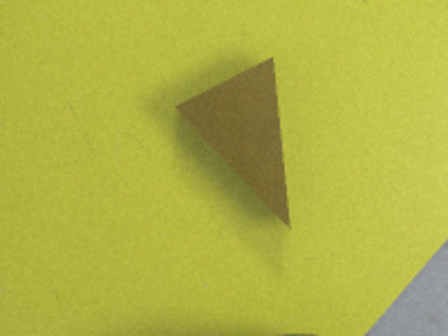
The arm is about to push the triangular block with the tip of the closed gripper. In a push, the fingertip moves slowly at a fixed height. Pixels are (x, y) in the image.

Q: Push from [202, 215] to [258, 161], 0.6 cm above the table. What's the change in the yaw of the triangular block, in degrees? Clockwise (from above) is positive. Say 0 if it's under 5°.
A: -23
